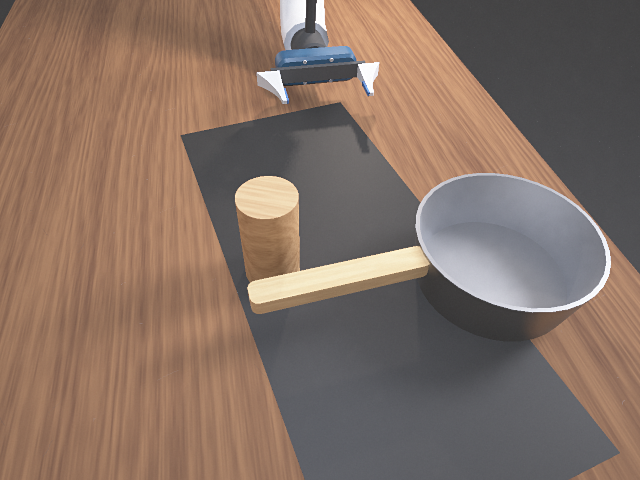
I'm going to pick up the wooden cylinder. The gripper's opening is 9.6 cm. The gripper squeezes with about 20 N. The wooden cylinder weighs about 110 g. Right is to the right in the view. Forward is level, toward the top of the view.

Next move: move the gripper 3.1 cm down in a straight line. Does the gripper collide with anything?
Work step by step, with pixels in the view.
Path of the gripper's tip: [328, 98] to [328, 120]
Height above the table: 4.6 cm to 1.4 cm
After 2.4 cm, the body of the gripper hits the table at [312, 91].
Answer: Yes
